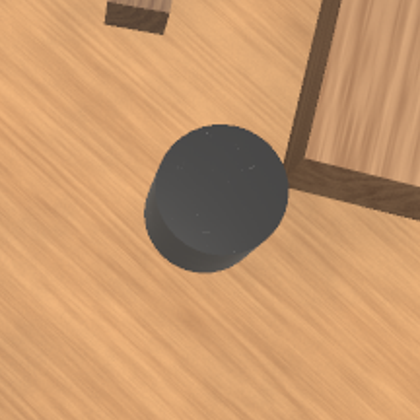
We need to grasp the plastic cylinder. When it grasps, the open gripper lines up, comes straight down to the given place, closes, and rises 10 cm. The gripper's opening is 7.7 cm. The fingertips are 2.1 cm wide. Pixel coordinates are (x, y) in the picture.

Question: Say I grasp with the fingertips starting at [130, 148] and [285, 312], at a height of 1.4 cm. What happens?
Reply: It's held firmly, and lifts cleanly.
